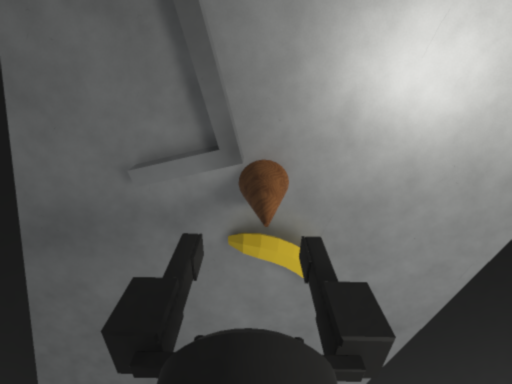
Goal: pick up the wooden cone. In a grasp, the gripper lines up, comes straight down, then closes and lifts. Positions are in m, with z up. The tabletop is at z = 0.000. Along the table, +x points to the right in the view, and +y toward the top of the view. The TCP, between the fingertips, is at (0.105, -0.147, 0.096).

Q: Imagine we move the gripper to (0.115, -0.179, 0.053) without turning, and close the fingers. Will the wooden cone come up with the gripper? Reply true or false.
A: false
